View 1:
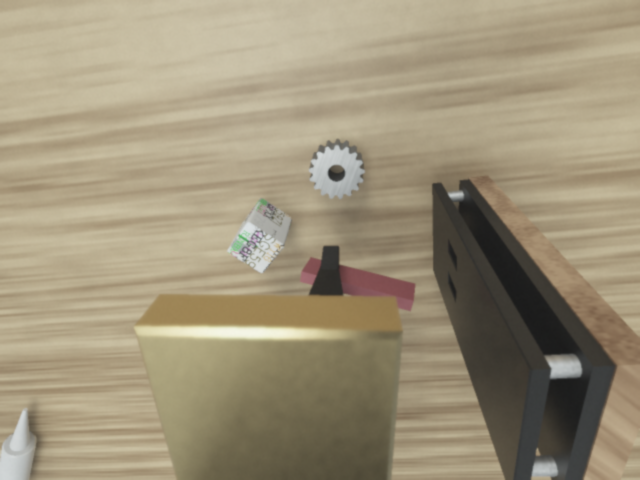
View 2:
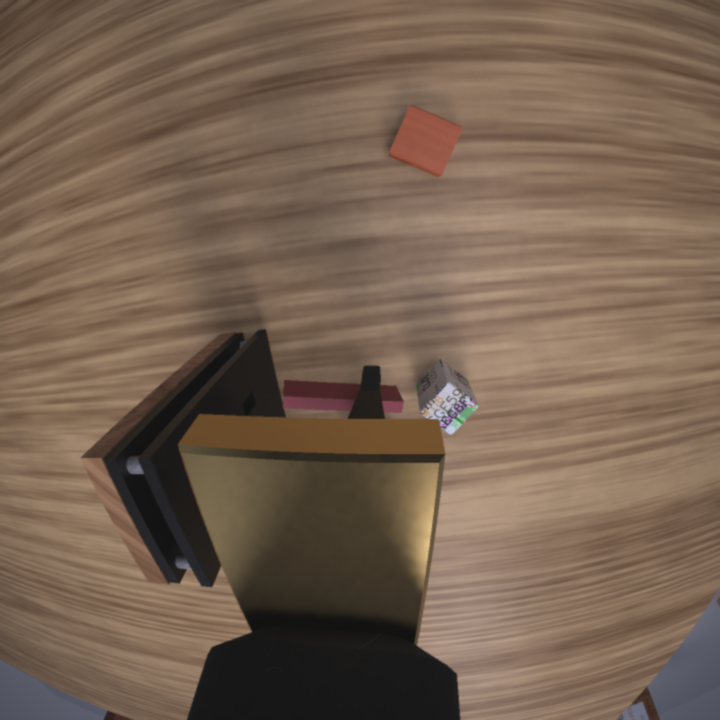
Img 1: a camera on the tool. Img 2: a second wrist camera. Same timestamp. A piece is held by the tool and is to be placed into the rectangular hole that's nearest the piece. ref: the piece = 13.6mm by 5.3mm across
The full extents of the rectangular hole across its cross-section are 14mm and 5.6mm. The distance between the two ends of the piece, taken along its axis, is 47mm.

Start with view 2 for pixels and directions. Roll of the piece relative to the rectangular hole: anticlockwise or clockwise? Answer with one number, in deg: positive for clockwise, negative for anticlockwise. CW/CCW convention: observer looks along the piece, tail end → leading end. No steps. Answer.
-4
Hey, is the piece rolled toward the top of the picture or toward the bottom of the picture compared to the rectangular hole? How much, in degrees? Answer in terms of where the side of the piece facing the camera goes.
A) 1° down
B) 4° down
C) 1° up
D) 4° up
B
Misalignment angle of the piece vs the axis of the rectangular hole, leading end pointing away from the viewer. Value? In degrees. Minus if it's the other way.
-18
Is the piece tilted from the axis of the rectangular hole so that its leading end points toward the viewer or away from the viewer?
toward
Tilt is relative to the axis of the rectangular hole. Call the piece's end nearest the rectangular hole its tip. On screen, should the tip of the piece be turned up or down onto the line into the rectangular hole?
down
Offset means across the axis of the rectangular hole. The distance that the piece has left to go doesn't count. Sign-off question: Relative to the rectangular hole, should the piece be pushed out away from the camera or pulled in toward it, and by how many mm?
Out away from the camera, 1.9 mm
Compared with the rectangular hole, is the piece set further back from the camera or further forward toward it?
Further forward
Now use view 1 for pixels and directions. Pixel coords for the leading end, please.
(413, 297)
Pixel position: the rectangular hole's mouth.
(451, 286)
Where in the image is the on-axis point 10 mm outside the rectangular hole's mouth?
(426, 288)
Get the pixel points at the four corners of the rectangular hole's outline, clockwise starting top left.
(448, 271), (456, 291), (455, 302), (447, 282)
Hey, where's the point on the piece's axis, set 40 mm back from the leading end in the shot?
(321, 273)
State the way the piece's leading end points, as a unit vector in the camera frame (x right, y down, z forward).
[0.95, 0.23, -0.19]
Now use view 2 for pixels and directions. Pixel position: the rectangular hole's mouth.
(249, 404)
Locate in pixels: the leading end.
(283, 393)
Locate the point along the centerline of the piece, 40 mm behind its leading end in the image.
(382, 398)
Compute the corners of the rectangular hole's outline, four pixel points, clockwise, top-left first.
(253, 390), (256, 402), (246, 418), (242, 405)
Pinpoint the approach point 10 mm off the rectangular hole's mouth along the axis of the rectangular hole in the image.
(272, 402)
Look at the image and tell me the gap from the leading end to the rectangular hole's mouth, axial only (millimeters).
15.6 mm
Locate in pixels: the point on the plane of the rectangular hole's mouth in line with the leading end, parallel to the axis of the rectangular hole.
(247, 397)
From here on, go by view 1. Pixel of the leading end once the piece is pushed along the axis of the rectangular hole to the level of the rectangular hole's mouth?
(452, 294)
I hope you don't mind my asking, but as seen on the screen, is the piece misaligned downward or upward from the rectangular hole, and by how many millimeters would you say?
Downward, 3.1 mm
